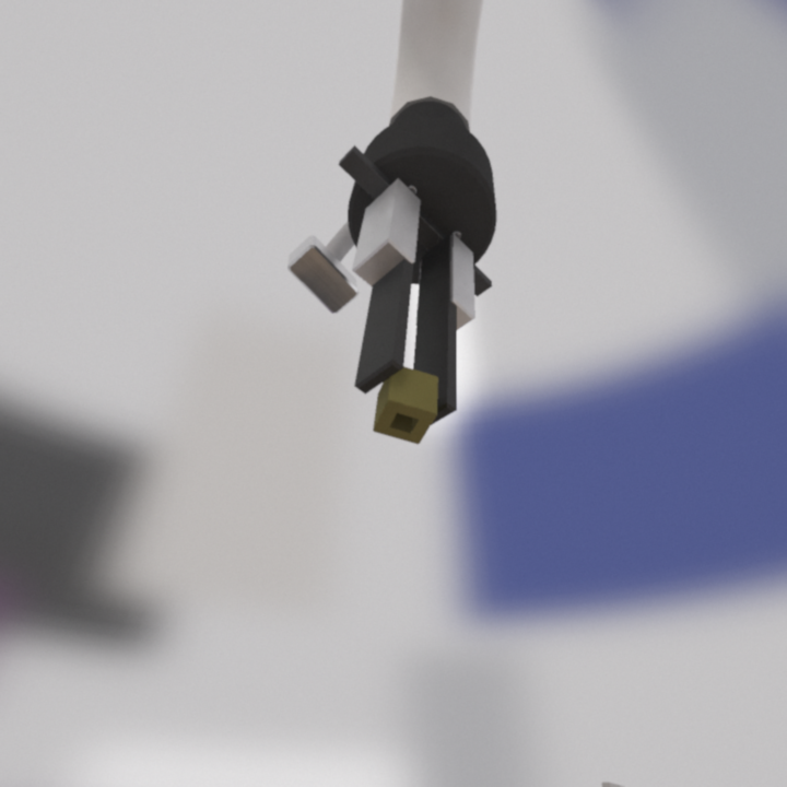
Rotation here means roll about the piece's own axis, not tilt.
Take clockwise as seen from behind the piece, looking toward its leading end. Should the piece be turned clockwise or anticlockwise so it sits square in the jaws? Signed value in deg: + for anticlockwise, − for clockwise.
+25
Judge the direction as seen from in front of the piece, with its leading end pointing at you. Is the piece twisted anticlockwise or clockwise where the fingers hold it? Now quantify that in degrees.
anticlockwise, 25°
